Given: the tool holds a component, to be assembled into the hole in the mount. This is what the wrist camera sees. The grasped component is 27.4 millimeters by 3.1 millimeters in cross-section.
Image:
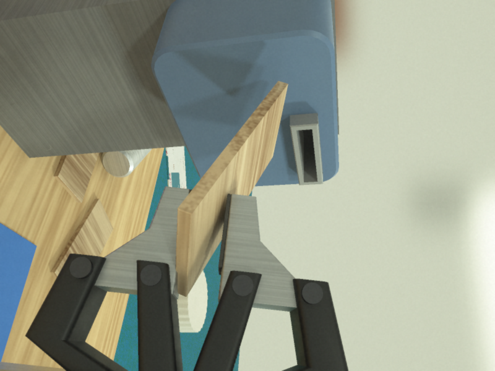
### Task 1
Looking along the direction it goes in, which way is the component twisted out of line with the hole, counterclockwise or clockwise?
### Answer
It's twisted 15° clockwise out of line.
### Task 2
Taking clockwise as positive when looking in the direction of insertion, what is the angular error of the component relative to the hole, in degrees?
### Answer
15°
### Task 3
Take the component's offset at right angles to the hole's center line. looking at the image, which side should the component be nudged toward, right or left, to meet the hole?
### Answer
right
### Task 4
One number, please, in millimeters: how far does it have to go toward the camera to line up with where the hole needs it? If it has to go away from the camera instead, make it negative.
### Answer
-23.8 mm
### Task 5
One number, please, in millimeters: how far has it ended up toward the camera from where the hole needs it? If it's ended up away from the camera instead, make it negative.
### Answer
+23.8 mm
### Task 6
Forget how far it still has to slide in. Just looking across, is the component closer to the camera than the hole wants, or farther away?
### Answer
closer
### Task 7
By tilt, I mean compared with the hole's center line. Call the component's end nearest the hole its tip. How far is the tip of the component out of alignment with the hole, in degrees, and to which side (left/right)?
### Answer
16 degrees, right
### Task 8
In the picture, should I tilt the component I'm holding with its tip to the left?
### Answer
Yes
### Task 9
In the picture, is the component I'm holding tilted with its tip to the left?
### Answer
No
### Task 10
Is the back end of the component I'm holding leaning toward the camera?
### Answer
Yes.
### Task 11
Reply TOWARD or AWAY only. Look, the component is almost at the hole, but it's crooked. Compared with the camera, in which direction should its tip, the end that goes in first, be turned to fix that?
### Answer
TOWARD
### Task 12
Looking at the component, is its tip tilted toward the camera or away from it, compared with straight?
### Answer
away
